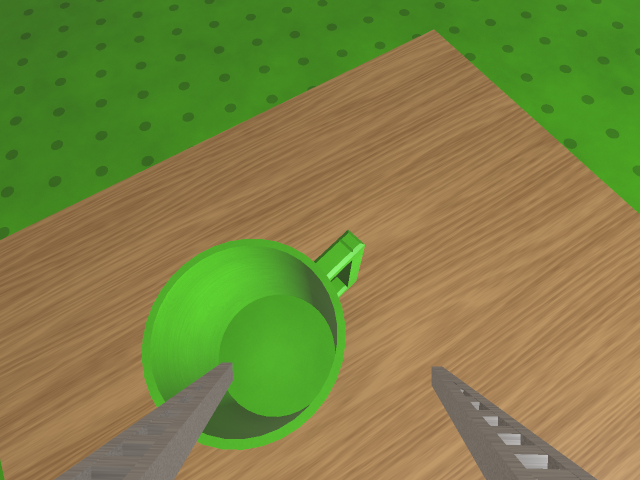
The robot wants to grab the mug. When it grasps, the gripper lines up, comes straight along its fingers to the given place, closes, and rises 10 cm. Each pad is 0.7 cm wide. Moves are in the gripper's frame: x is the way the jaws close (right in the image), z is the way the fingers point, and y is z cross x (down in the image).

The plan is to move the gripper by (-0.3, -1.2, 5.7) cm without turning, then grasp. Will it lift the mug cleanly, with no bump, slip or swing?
Yes
